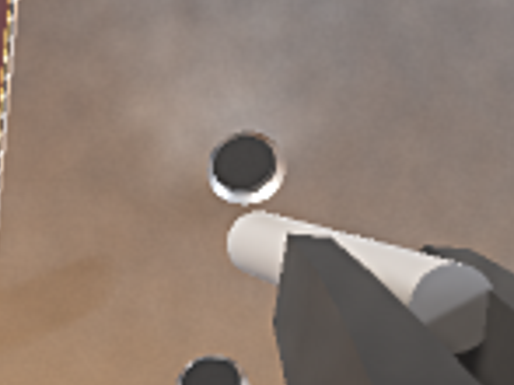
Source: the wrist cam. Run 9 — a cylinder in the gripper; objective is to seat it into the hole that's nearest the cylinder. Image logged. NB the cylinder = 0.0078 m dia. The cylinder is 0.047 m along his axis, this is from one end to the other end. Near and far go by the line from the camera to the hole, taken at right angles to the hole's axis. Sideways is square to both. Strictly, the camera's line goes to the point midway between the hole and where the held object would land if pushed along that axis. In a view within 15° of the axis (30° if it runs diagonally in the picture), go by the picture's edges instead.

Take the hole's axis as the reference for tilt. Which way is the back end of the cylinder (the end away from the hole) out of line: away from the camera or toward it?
Toward it

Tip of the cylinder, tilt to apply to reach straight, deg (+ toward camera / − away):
10°

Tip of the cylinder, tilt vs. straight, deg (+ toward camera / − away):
-10°

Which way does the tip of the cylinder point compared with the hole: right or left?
Left

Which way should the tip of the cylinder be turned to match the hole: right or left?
Right

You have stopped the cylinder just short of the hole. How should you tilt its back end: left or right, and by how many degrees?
Left, 15°

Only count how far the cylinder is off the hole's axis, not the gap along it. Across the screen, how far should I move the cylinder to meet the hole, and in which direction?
3 mm to the right

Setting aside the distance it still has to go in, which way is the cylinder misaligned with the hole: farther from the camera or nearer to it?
Farther

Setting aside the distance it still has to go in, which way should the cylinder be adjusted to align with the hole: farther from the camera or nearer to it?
Nearer
